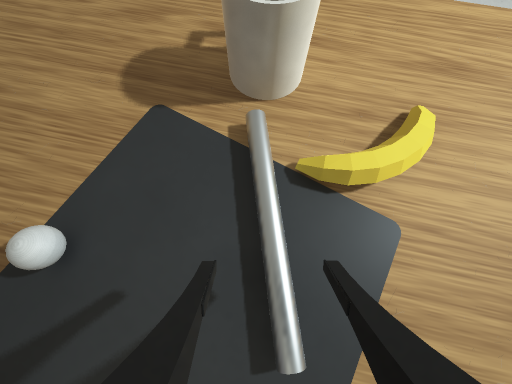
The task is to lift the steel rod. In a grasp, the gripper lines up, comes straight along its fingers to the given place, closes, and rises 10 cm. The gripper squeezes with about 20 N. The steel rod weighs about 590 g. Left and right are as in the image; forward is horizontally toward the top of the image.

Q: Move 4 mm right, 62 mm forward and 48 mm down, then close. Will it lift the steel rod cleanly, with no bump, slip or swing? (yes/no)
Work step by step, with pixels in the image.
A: Open fingertips: (233, 193) and (304, 193)
Their height above the table: 18 mm
Way in: clear.
The fingers overlap it by 6 mm from their tips.
They meet a corner or a slope.
That's too steep for friction to hold.
Answer: no

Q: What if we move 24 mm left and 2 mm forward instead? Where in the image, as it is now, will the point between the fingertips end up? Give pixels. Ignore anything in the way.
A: (229, 260)

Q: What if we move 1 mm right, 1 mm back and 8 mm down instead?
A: (270, 267)

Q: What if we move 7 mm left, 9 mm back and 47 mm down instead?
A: (257, 280)

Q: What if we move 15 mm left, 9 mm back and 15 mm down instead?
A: (244, 281)

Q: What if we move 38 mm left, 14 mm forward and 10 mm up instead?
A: (203, 238)

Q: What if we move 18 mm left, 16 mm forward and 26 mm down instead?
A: (241, 242)

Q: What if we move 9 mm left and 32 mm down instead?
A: (253, 267)

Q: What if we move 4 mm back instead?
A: (270, 272)
